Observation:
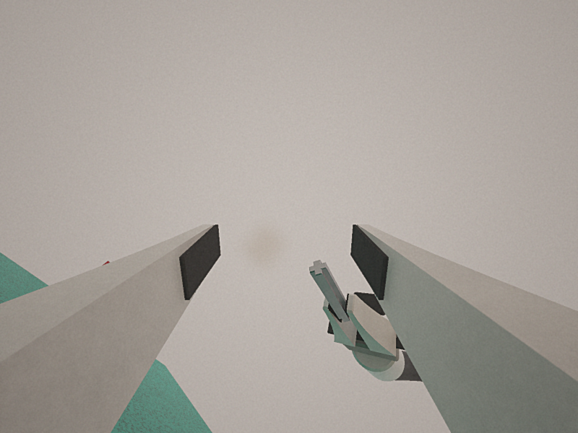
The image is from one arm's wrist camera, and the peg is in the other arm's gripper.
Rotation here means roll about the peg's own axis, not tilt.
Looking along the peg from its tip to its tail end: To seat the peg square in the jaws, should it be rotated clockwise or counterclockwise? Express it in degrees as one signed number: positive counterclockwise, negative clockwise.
-22.2
